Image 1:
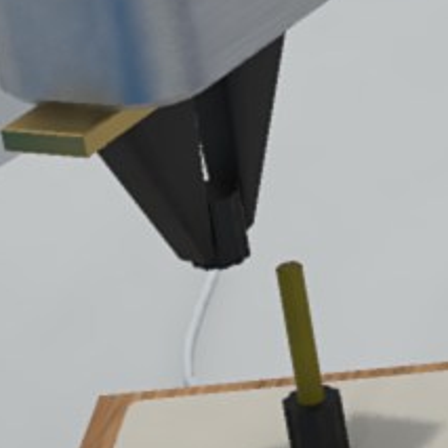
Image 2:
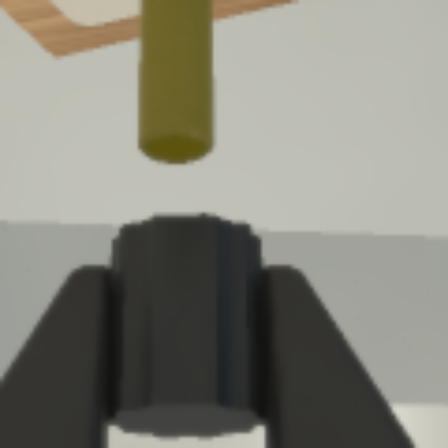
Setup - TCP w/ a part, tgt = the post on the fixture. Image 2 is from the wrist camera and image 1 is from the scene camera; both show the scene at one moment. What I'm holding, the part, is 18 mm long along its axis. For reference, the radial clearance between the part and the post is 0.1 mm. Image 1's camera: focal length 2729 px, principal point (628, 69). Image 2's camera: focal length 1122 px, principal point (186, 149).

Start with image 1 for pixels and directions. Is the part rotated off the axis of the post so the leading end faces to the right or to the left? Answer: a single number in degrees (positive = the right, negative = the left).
0

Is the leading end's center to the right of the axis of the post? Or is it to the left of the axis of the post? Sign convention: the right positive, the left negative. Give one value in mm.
-16.3

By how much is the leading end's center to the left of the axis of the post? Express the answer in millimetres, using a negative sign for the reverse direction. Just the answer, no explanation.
16.3

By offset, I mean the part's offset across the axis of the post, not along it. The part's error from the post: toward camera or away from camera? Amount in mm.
Away from camera, 10.4 mm.

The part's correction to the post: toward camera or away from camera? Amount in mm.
Toward camera, 10.4 mm.
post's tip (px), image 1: (288, 266)
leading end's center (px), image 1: (221, 257)
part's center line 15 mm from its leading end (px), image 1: (211, 203)
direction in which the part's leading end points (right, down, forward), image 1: [0.11, 0.92, 0.36]
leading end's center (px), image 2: (186, 241)
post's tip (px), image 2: (175, 149)
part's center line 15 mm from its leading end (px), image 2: (186, 386)
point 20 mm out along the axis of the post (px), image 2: (174, 376)
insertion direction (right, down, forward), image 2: [0.00, -0.90, 0.43]
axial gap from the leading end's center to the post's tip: 1.1 mm
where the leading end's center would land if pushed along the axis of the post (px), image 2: (186, 231)
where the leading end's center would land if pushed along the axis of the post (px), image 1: (221, 261)
